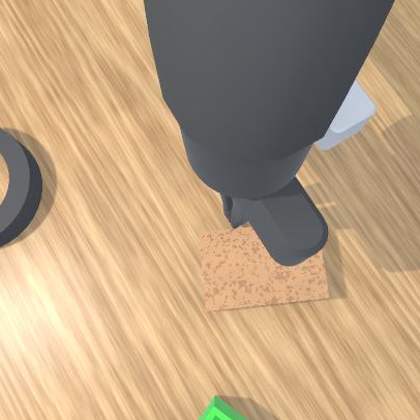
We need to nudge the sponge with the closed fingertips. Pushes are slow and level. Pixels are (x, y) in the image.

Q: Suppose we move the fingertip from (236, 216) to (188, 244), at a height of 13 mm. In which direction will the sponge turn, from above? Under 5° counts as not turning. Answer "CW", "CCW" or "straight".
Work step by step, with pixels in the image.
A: In the image, it goes mostly left.
The center of mass is at (261, 266).
The push's line passes above the center of mass.
Pushing left, above the center of mass, turns it counterclockwise.
Answer: CCW
